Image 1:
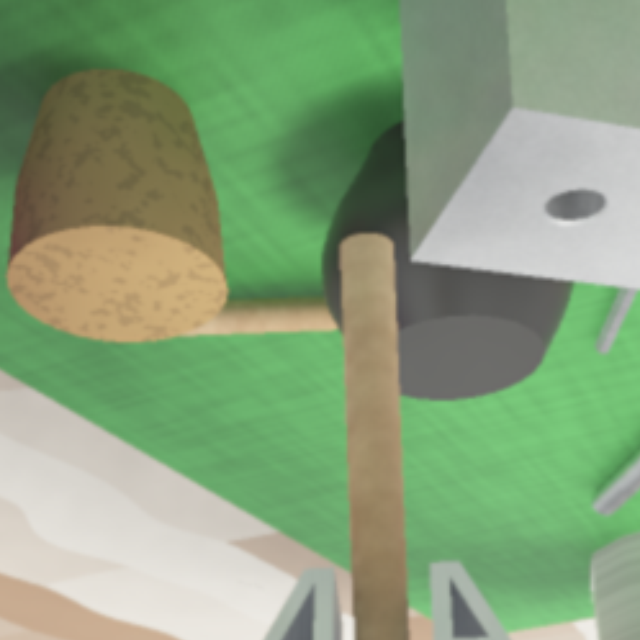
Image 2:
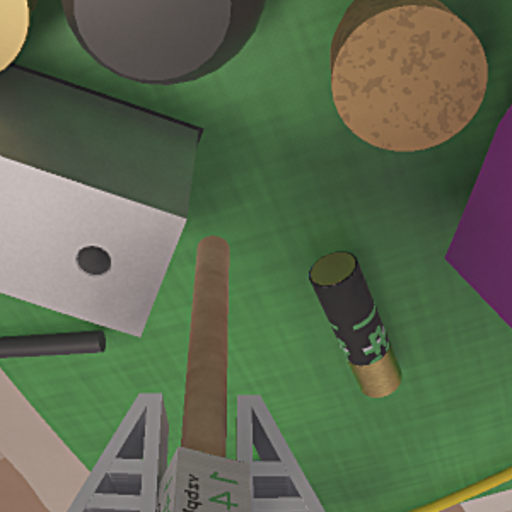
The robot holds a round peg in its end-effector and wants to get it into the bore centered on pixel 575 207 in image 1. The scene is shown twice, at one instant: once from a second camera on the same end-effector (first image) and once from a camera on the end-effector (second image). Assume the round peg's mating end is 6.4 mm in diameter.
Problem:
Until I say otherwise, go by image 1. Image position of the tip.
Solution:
[366, 247]
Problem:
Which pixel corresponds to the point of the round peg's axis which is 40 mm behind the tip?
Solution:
[378, 569]
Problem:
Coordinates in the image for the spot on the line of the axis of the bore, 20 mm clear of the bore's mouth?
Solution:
[586, 368]
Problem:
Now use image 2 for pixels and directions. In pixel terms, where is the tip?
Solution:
[213, 249]
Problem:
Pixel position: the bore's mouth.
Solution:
[93, 261]
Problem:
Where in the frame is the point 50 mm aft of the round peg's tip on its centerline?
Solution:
[203, 442]
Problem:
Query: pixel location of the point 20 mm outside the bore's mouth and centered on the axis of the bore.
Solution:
[75, 323]
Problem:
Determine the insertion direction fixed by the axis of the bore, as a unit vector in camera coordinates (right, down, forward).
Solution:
[-0.04, -0.49, 0.87]
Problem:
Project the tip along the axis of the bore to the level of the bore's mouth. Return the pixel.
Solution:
[213, 246]
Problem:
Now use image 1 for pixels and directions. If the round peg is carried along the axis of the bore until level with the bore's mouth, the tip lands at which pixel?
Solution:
[366, 237]
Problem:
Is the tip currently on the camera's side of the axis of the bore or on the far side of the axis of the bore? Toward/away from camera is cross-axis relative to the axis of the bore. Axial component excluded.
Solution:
Far side
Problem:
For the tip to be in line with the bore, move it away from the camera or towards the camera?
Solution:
Towards
